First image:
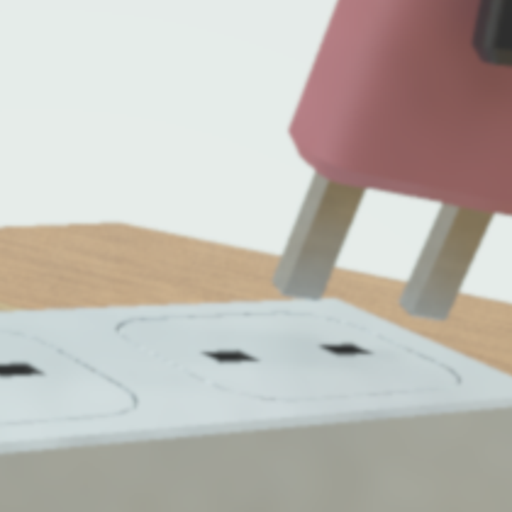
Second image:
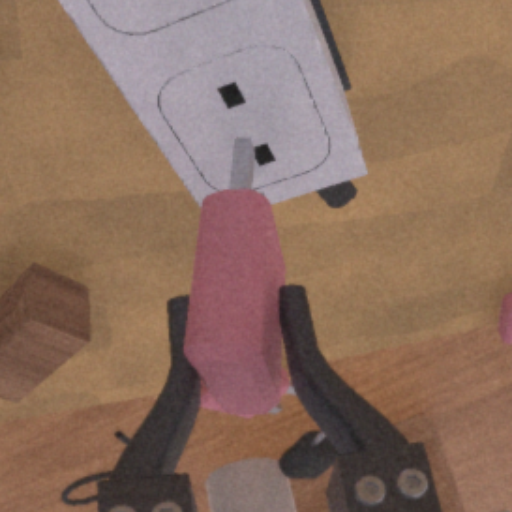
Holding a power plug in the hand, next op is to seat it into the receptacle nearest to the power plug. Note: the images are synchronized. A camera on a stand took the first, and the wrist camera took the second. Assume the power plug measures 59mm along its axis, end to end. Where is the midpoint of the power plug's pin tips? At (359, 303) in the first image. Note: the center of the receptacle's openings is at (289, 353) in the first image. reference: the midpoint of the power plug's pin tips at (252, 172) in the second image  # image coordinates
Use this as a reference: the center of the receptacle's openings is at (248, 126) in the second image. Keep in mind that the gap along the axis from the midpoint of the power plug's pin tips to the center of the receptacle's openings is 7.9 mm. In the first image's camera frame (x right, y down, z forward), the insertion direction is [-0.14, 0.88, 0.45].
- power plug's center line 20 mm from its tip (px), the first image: (415, 172)
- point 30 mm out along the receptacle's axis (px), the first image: (333, 142)
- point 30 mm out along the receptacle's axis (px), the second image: (257, 210)
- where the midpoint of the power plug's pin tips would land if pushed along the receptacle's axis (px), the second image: (250, 152)
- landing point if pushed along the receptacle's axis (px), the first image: (347, 356)

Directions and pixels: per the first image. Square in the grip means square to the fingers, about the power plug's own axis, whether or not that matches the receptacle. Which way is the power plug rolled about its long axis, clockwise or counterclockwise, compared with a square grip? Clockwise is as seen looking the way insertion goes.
counterclockwise

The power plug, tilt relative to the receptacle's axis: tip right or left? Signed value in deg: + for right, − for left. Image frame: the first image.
-10

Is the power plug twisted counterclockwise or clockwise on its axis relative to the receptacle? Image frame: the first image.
clockwise

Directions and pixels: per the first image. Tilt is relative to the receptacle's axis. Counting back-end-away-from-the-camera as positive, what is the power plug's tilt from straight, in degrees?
-5 degrees

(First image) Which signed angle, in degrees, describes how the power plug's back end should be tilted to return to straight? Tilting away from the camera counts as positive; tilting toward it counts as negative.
+5°

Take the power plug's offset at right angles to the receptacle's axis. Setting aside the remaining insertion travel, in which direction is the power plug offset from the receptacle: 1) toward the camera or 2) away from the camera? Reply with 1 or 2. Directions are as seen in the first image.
2

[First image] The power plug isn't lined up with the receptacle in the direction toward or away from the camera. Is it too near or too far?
Too far

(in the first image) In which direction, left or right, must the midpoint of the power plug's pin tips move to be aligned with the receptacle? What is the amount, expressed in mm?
left, 8.3 mm

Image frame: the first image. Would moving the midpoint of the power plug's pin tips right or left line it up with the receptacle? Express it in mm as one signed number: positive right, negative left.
-8.3

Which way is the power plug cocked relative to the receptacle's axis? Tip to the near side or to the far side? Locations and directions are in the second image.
near side

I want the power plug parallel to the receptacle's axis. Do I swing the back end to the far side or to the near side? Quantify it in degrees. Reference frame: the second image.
near side, 7°
